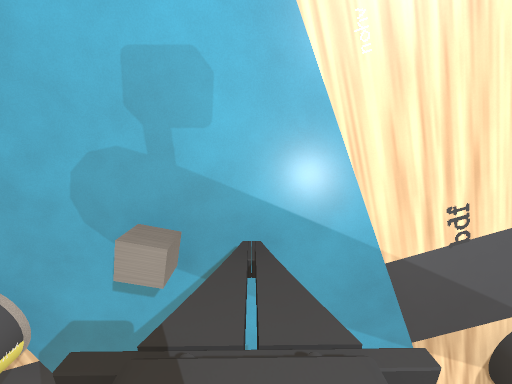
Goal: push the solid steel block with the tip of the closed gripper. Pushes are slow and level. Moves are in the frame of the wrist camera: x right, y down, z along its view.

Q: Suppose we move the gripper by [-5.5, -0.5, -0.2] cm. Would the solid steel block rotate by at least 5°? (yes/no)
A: yes

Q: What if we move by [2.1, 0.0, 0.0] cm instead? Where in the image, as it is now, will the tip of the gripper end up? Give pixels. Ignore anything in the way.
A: [284, 248]

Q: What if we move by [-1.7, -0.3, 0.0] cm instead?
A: [226, 244]
